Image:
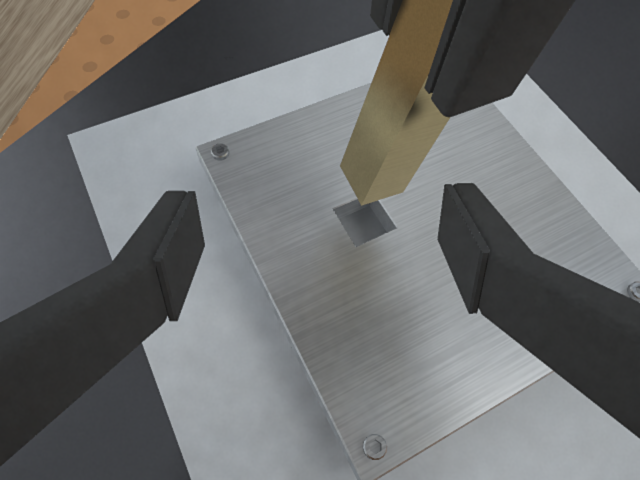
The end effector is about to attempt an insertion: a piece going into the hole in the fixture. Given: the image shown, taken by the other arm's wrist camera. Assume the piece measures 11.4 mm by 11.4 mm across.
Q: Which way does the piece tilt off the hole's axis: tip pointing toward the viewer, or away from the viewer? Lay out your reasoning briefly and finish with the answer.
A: Tip at (370, 180)
30 mm back along its center line: (418, 84)
If it were straight, that would be at (394, 84)
The difference has a component of 6.4 px away from the viewer
At about 4.1 px/mm, that's 6.4 / 4.1 = 1.6 mm
Its top leans asin(1.6 / 30) = 3° that way, so its tip points toward the viewer
Answer: toward

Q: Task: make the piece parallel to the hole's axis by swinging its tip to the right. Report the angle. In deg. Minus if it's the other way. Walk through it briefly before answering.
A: Tip at (370, 180)
30 mm back along its center line: (418, 84)
If it were straight, that would be at (394, 84)
The difference has a component of 23.1 px to the right
At about 5.65 px/mm, that's 23.1 / 5.65 = 4.1 mm
Its top leans asin(4.1 / 30) = 8° that way, so its tip points to the left
Answer: 8

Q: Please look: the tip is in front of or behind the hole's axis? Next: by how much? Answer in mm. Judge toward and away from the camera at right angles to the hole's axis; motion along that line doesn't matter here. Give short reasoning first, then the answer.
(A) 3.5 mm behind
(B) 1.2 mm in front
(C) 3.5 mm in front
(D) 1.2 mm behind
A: Tip at (370, 180), hole at (364, 218)
Gap along the axis ≈ 15.5 mm
Pushed straight in, it lands at (362, 213)
Its miss has a component of 4.0 px away from the viewer
Scale that way ≈ 3.27 px/mm
Offset = 4.0 / 3.27 = 1.2 mm
Answer: D

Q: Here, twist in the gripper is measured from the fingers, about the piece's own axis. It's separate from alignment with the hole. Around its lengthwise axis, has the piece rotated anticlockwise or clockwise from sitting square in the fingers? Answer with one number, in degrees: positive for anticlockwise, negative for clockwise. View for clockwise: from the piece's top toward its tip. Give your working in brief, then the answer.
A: Across its tip, its midline runs from (360, 162) to (381, 198)
Square in the fingers, that would run from (361, 162) to (381, 198)
So it's rolled about 0°
Answer: 0

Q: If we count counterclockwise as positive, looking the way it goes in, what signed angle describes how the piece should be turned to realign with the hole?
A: 3°

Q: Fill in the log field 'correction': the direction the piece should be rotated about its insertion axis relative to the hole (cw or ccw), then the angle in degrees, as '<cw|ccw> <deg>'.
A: ccw 3
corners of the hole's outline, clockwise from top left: (333, 208), (373, 191), (396, 227), (356, 246)
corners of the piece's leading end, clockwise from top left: (341, 168), (379, 157), (400, 192), (361, 204)
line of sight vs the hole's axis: 31 degrees
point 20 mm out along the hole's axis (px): (376, 174)
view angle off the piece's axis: 39 degrees
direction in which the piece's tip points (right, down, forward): [-0.19, 0.46, 0.87]
